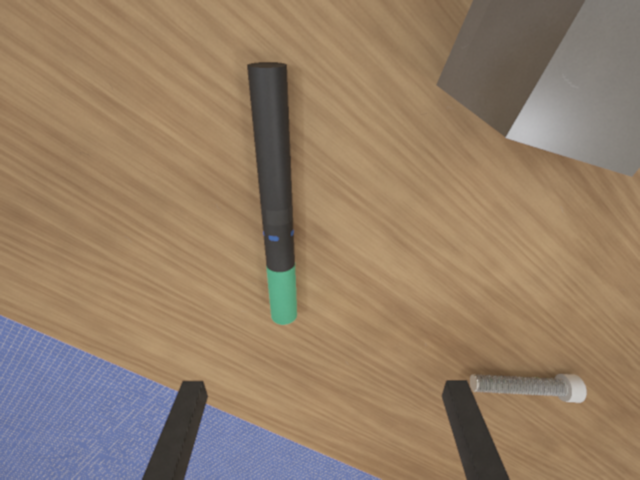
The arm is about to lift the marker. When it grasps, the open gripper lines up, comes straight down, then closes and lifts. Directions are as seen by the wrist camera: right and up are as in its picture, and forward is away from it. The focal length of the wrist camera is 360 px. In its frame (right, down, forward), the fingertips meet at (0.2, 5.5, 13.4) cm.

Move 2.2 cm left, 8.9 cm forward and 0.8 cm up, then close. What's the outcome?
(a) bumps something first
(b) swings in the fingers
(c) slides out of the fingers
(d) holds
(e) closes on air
d

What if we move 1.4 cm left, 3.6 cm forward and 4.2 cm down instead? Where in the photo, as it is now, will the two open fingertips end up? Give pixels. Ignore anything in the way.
(200, 445) and (387, 445)

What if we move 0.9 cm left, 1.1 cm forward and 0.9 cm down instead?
(191, 399) and (410, 399)

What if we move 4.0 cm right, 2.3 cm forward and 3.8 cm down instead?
(314, 454) and (517, 454)

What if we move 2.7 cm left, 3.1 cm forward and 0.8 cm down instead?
(167, 377) and (359, 376)

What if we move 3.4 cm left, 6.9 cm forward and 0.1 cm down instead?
(183, 339) and (340, 339)

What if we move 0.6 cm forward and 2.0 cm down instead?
(210, 435) and (438, 435)

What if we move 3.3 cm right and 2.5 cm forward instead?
(298, 365) and (498, 365)
